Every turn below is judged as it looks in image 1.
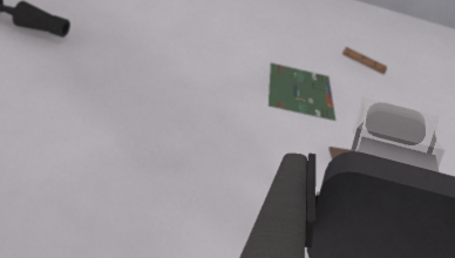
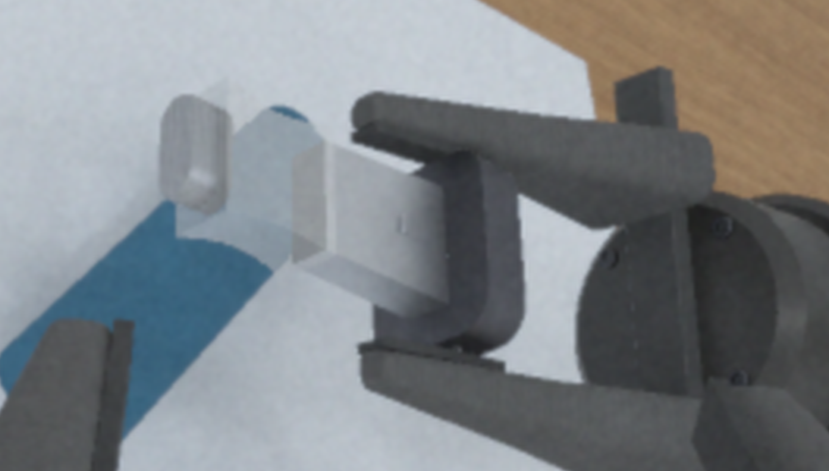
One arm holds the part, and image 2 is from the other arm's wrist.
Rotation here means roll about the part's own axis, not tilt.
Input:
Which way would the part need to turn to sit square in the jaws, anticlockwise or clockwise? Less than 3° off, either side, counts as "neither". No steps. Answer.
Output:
Anticlockwise

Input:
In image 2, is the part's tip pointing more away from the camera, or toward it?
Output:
Toward
